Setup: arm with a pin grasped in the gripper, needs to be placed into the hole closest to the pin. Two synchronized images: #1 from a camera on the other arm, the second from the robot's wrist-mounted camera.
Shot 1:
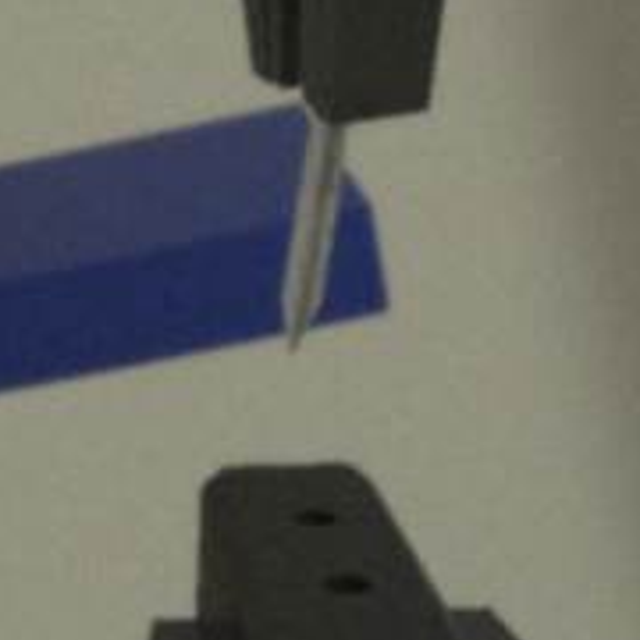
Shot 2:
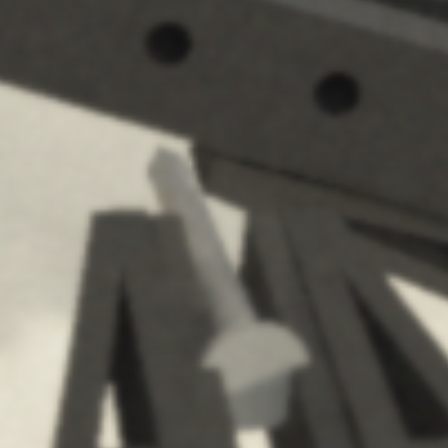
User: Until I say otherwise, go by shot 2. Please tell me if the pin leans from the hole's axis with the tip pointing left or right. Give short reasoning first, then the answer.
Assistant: Tip at (159, 148)
30 mm back along its center line: (230, 322)
If it were straight, that would be at (154, 356)
The difference has a component of 75.5 px right
At about 17.21 px/mm, that's 75.5 / 17.21 = 4.4 mm
Its tail end leans asin(4.4 / 30) = 8° that way, so its tip points left
Answer: Left
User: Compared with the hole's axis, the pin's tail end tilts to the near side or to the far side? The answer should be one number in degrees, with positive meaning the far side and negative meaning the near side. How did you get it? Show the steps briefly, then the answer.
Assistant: Tip at (159, 148)
30 mm back along its center line: (230, 322)
If it were straight, that would be at (154, 356)
The difference has a component of 30.3 px to the near side
At about 14.71 px/mm, that's 30.3 / 14.71 = 2.1 mm
Its tail end leans asin(2.1 / 30) = 4° that way, so its tip points to the far side
Answer: -4
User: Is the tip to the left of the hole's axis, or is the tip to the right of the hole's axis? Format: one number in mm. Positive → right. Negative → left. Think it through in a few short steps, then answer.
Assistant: Tip at (159, 148), hole at (168, 43)
Gap along the axis ≈ 14.0 mm
Pushed straight in, it lands at (160, 74)
Its miss has a component of 7.4 px left
Scale that way ≈ 13.11 px/mm
Offset = 7.4 / 13.11 = 0.6 mm
Answer: -0.6
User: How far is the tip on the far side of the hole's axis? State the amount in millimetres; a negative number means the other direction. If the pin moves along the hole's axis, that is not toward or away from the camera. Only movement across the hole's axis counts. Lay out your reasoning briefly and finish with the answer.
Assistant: Shot 2: tip at (159, 148), hole at (168, 43)
Shot 1: tip at (291, 352), hole at (315, 518)
Let g be the gap along the axis, d the offset away from shot 2's camera, and s the offset to the right in shot 2
s ≈ -0.6 mm
In shot 2 it looks 7.5 mm out along the axis: 0.37 g + 0.93 d = 7.5
In shot 1 it looks 12.9 mm out along the axis: 0.93 g - 0.17 d - 0.31 s = 12.9
Solving: g = 14.1 mm, d = 2.4 mm
Answer: +2.4
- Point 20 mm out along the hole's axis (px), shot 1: (326, 276)
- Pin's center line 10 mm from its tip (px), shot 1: (312, 230)
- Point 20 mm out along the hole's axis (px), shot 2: (167, 151)
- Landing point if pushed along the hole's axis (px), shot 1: (284, 520)
